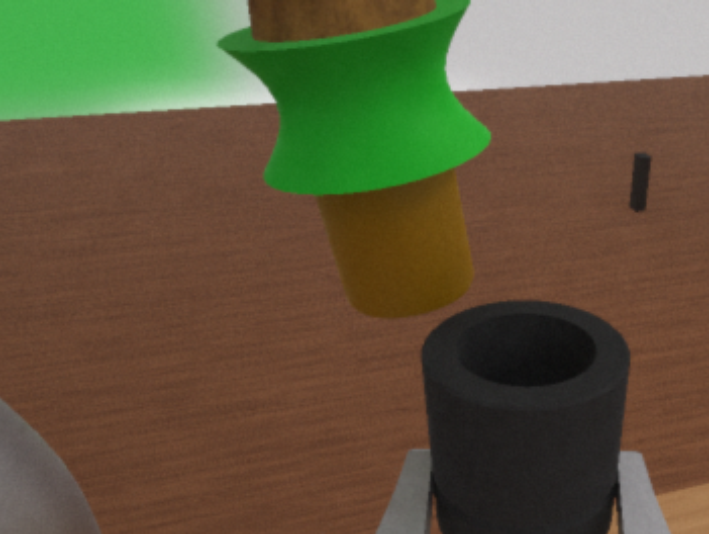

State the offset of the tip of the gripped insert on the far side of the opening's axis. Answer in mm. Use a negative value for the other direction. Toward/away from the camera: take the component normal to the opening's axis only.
+13
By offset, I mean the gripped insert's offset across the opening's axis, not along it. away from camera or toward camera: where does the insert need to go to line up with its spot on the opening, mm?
toward camera, 13 mm
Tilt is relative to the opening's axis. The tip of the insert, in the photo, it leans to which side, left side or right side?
right
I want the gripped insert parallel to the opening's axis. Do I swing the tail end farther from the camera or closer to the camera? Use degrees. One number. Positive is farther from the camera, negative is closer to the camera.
-1
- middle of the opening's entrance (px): (526, 347)
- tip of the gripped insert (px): (411, 288)
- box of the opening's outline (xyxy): [455, 313, 596, 386]
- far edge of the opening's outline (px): (520, 313)
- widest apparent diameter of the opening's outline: 141 px
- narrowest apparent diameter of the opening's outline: 73 px
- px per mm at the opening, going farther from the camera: 4.1
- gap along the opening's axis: 2 mm
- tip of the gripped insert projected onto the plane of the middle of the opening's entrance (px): (413, 302)
